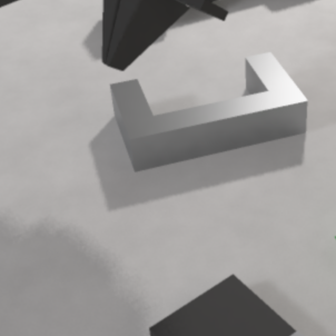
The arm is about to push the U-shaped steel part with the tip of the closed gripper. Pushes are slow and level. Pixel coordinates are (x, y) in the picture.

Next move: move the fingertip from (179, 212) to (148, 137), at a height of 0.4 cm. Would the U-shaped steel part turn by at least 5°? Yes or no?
Yes
